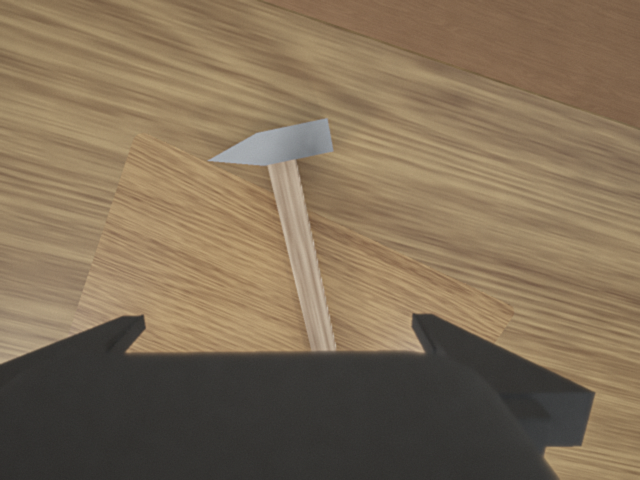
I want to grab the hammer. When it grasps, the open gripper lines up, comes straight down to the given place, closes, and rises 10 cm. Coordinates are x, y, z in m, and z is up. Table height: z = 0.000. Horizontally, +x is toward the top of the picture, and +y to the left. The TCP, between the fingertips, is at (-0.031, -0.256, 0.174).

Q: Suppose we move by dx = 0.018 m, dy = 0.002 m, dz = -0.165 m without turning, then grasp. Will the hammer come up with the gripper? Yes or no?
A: Yes

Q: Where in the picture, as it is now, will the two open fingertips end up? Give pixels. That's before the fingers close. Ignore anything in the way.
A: (239, 191) and (350, 191)

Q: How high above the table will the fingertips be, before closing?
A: 0.009 m
